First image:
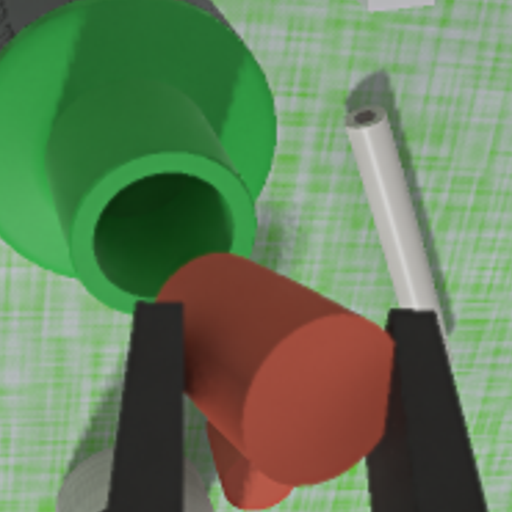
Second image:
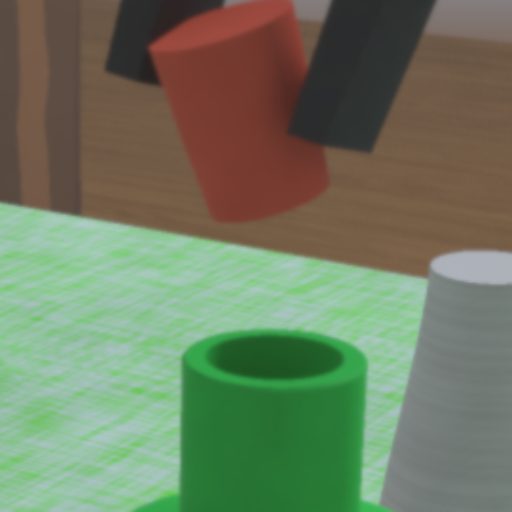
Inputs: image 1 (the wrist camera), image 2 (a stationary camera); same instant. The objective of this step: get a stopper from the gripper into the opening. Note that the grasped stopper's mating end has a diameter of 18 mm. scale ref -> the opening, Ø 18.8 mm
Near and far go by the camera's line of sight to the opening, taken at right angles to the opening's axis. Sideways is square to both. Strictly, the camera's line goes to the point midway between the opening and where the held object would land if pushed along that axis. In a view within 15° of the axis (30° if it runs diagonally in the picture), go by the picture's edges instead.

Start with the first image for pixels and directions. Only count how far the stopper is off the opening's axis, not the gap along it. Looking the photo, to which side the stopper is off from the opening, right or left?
Right
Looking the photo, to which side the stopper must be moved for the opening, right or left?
Left
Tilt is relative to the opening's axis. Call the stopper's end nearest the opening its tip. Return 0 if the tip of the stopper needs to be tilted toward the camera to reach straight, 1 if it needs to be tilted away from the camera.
0
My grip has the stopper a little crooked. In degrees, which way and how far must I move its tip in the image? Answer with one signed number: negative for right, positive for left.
-16.9°
